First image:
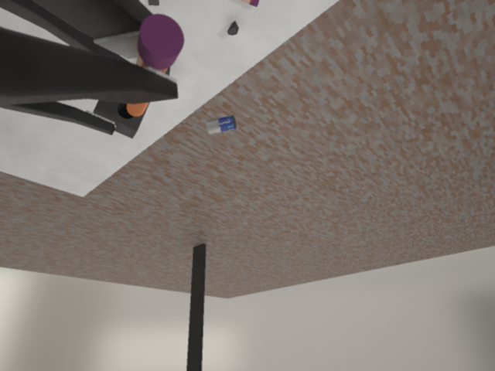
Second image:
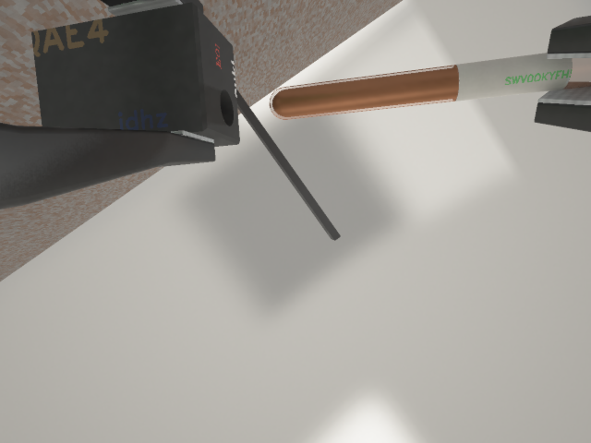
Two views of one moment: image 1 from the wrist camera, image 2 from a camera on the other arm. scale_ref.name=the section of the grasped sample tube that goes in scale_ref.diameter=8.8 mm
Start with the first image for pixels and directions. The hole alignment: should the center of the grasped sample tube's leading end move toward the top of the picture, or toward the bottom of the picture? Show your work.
Tip at (135, 109), hole at (126, 110)
Gap along the axis ≈ 11.2 mm
Pushed straight in, it lands at (133, 113)
Its miss has a component of 2.1 px toward the bottom of the picture
Scale that way ≈ 1.77 px/mm
Offset = 2.1 / 1.77 = 1.2 mm
So: Up
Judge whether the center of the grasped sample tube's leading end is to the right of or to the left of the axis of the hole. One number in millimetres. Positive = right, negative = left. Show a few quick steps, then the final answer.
Tip at (135, 109), hole at (126, 110)
Gap along the axis ≈ 11.2 mm
Pushed straight in, it lands at (133, 113)
Its miss has a component of 7.2 px right
Scale that way ≈ 1.88 px/mm
Offset = 7.2 / 1.88 = 3.8 mm
So: 3.8
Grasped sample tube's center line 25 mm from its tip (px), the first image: (138, 99)
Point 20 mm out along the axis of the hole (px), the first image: (128, 103)
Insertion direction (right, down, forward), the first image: [-0.41, -0.05, 0.91]
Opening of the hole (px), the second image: (227, 108)
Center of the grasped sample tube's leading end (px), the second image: (270, 105)
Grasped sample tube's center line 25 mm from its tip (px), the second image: (360, 94)
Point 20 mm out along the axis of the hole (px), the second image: (298, 99)
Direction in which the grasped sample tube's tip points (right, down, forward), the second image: [-0.98, 0.05, 0.19]
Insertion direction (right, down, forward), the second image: [-0.98, 0.05, 0.19]
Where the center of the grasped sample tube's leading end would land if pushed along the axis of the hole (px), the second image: (232, 109)
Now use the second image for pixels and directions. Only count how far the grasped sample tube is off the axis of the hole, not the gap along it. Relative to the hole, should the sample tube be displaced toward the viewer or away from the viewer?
Toward the viewer
